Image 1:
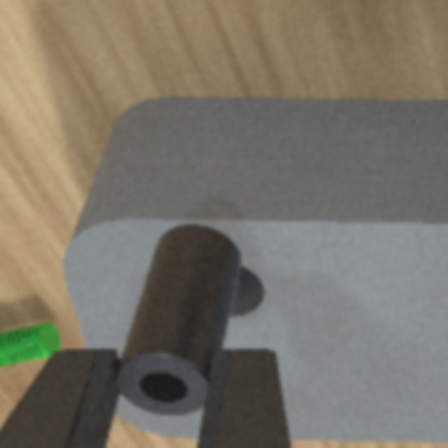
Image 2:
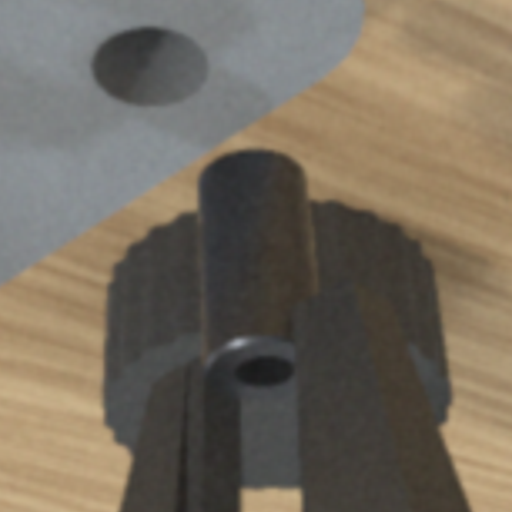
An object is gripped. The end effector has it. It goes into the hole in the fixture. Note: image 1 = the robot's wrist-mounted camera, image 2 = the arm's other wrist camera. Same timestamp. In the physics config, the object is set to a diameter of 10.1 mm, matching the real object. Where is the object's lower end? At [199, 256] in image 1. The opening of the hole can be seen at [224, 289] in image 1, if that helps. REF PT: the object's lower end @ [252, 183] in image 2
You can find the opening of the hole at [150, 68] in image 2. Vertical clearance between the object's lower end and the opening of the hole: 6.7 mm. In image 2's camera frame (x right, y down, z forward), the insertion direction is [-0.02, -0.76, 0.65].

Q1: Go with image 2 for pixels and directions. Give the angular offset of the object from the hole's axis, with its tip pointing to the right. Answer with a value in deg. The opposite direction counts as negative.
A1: -1
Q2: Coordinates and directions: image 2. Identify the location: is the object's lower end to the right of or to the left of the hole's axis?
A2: right
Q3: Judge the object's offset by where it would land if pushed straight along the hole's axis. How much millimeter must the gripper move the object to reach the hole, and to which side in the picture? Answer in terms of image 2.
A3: 9.1 mm to the left
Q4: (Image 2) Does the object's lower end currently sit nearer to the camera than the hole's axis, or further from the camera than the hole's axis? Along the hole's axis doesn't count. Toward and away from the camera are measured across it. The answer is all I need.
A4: further
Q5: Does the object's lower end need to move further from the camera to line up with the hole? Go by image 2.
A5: no
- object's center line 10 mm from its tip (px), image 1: [182, 318]
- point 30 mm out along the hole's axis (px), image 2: [144, 356]
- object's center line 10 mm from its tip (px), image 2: [258, 273]
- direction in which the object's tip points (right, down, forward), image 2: [-0.04, -0.76, 0.65]
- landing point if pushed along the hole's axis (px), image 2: [249, 128]
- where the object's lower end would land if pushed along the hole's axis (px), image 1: [208, 218]
